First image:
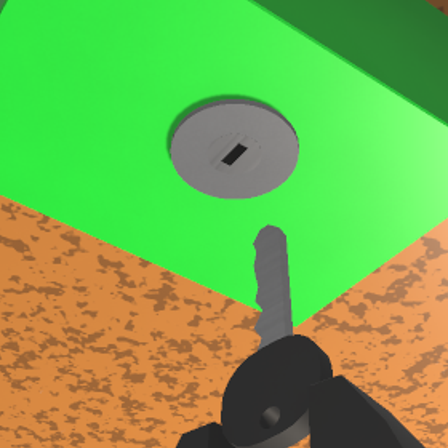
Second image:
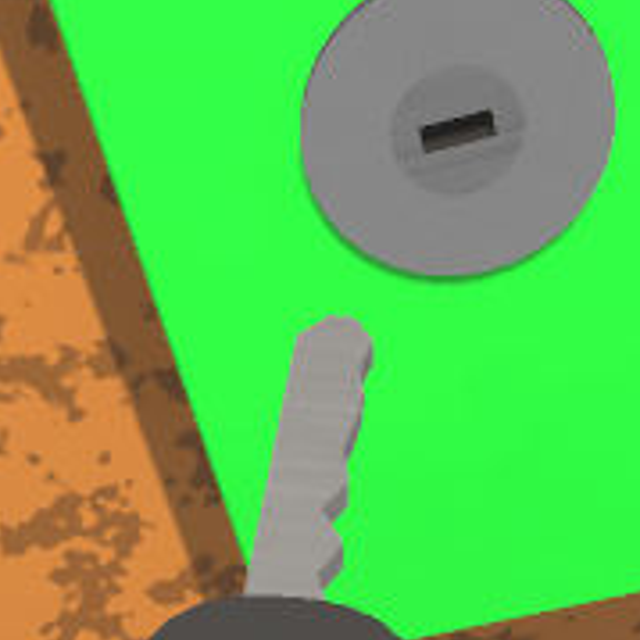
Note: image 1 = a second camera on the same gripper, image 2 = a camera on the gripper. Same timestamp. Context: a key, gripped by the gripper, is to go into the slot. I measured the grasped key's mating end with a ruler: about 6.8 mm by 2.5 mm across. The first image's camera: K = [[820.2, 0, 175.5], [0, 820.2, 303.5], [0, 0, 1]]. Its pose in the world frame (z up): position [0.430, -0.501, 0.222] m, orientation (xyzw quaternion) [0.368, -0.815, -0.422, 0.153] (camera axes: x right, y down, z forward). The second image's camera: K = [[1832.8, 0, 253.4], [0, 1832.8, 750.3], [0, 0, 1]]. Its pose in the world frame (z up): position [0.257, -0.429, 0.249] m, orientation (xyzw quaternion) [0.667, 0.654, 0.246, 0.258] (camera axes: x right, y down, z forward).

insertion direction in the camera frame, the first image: [0.06, -0.80, 0.60]
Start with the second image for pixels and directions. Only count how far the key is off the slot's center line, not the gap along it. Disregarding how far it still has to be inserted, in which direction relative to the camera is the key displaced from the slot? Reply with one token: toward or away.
away
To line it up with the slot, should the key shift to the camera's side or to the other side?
the camera's side
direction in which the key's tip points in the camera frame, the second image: [0.14, -0.76, 0.64]
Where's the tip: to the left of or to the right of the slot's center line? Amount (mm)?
12.1 mm left
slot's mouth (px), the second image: (457, 131)
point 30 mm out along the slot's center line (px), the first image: (231, 252)
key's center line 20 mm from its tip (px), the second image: (313, 487)
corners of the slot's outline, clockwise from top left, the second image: (418, 127), (491, 108), (496, 135), (424, 154)
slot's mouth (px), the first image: (234, 154)
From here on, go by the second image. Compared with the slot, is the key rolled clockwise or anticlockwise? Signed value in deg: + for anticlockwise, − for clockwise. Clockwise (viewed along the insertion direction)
-15
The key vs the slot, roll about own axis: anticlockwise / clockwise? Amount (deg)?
15 degrees clockwise
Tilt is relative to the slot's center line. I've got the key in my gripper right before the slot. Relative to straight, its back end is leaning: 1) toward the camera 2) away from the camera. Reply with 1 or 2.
2
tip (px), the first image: (268, 230)
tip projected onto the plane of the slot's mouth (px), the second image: (332, 161)
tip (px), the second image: (341, 328)
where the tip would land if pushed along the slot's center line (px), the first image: (267, 122)
